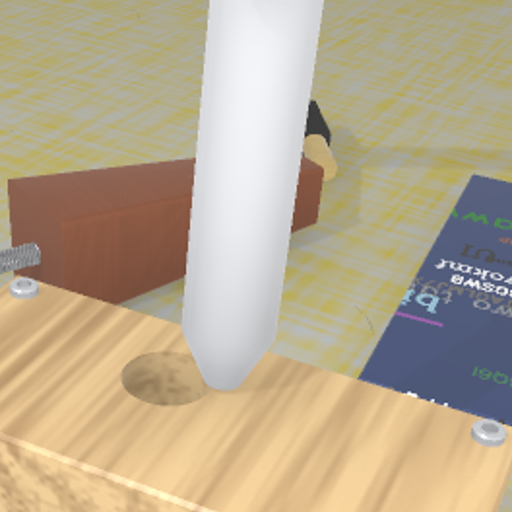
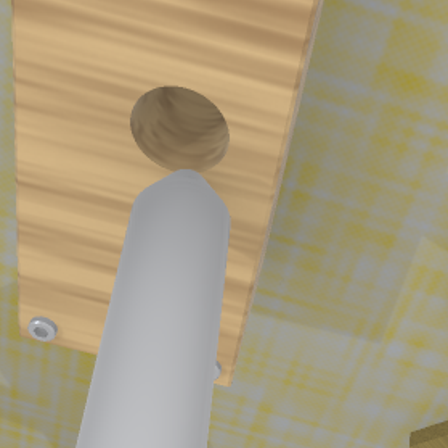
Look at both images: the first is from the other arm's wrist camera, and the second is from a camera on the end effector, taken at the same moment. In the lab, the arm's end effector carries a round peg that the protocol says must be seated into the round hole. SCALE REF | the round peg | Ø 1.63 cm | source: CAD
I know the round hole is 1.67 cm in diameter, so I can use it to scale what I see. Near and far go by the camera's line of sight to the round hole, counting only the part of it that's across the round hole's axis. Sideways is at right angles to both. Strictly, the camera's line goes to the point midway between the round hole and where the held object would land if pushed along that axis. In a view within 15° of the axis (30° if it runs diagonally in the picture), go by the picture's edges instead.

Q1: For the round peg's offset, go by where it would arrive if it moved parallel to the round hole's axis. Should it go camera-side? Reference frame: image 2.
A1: Yes.
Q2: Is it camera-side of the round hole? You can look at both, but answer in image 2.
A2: No.
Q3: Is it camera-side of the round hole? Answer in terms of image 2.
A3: No.
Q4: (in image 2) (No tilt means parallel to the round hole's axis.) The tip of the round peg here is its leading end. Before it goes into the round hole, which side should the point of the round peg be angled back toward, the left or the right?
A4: It should be angled back toward the right.
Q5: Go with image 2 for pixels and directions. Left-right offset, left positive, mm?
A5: -4 mm
